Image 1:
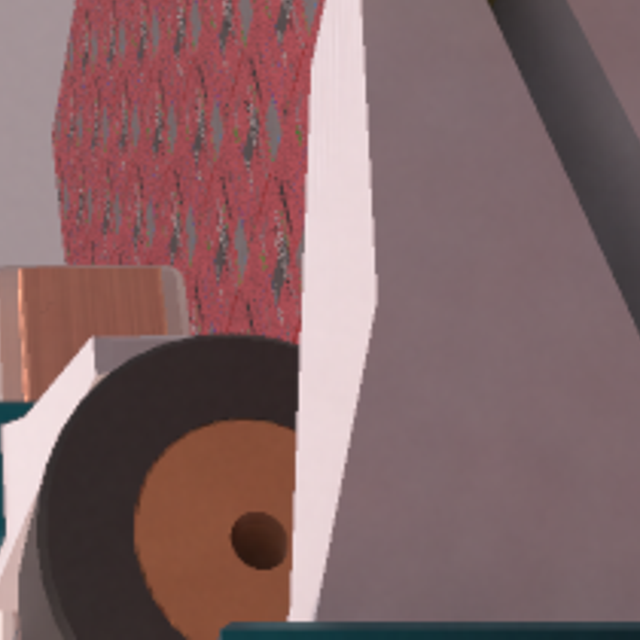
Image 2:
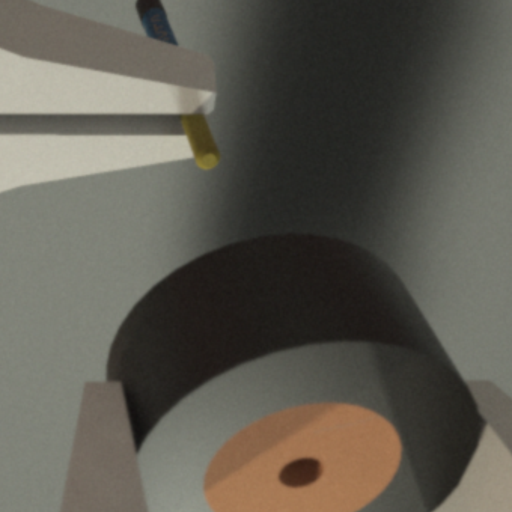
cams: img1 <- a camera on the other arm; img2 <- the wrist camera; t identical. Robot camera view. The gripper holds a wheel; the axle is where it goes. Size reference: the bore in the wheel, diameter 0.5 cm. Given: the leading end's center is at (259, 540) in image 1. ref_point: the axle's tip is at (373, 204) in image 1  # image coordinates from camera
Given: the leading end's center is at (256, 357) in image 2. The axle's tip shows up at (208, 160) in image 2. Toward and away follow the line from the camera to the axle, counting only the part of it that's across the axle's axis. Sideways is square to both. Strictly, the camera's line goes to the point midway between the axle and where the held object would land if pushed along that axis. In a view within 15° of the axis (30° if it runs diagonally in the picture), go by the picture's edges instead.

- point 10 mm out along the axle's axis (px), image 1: (345, 274)
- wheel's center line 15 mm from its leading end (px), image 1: (229, 593)
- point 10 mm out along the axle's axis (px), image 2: (220, 190)
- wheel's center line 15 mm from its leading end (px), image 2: (289, 442)
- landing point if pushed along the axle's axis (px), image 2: (187, 161)
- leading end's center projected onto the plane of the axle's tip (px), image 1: (380, 253)

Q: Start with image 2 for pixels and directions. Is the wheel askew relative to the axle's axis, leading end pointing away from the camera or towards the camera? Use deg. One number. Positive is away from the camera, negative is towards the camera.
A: -2

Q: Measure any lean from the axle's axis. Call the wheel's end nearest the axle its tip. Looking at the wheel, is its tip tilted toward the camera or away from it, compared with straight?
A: toward

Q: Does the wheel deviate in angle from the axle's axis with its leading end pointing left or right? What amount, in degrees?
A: left, 1°

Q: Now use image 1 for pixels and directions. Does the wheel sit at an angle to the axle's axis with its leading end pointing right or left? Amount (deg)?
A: right, 2°
